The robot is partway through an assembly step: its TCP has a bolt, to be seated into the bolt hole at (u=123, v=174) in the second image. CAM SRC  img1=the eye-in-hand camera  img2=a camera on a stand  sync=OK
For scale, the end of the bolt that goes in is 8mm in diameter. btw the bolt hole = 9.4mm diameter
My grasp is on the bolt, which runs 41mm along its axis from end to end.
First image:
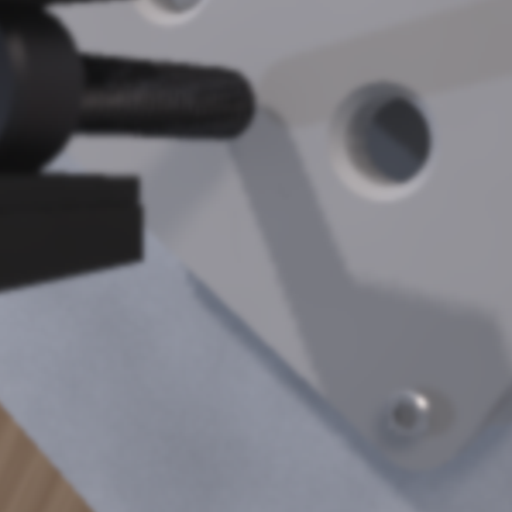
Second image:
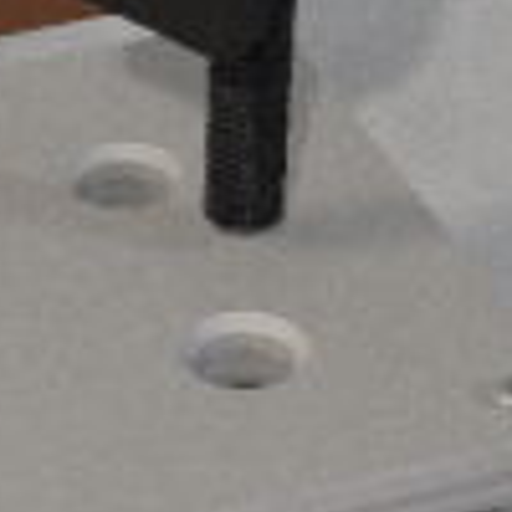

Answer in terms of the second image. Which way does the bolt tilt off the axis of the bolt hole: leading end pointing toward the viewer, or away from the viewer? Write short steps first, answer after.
If it were straight, the bolt would be seen about 57° from end-on
It's seen about 53° from end-on
Its back end leans 57 - 53 = 4° toward the viewer, so its leading end points away from the viewer
Final answer: away
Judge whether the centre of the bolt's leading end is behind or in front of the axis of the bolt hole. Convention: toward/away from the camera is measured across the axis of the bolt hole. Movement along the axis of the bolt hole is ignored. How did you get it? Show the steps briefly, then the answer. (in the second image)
The second image: leading end at (242, 211), bolt hole at (123, 174)
The first image: leading end at (227, 104), bolt hole at (381, 141)
Let g be the gap along the axis, d the offset away from the second image's camera, and s the offset to the right in the second image
s ≈ 11.6 mm
In the second image it looks -3.7 mm out along the axis: 0.84 g + 0.54 d - 0.01 s = -3.7
In the first image it looks -4.6 mm across the axis (down is positive): 0.87 d + 0.5 s = -4.6
Solving: g = 3.4 mm, d = -12.0 mm
Final answer: in front
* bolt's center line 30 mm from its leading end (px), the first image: (41, 91)
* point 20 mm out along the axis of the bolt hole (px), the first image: (291, 144)
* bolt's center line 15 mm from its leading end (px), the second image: (249, 83)
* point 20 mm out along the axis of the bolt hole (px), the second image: (120, 0)
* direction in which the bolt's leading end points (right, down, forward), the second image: [0.00, 0.82, 0.57]
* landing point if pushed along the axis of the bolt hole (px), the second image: (242, 241)
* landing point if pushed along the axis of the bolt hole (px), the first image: (243, 104)
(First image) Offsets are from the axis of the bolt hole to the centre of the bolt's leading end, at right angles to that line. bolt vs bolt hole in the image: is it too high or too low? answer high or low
high
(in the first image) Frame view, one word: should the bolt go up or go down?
down
